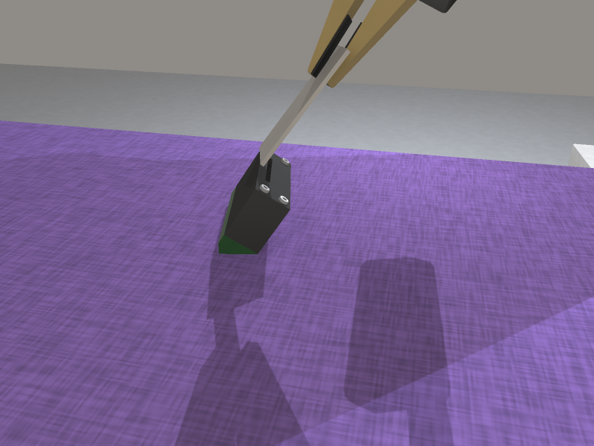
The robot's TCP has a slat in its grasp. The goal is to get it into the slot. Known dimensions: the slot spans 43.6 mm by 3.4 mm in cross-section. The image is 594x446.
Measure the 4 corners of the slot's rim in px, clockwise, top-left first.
(268, 156), (272, 159), (269, 182), (265, 180)

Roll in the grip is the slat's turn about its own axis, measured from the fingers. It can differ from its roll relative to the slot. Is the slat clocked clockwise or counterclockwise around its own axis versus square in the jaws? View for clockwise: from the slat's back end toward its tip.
Counterclockwise

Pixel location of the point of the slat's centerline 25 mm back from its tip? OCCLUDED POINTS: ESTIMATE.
(283, 126)

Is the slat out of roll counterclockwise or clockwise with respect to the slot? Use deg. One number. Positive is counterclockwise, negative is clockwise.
1

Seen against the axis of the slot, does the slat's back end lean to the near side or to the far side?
Far side

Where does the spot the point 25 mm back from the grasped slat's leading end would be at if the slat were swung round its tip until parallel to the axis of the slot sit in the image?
(281, 126)

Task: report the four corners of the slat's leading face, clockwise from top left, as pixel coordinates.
(259, 147), (262, 149), (263, 166), (260, 164)

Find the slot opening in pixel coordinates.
(269, 169)

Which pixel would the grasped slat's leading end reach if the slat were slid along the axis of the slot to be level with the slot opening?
(259, 158)

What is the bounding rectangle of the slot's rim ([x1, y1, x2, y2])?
[265, 156, 272, 182]

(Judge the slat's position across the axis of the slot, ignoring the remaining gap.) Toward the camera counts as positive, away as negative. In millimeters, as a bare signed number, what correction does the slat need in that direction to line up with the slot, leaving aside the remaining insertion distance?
7

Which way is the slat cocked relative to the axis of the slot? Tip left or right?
Left

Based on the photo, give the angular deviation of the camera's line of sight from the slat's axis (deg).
78

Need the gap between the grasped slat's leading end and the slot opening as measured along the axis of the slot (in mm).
2
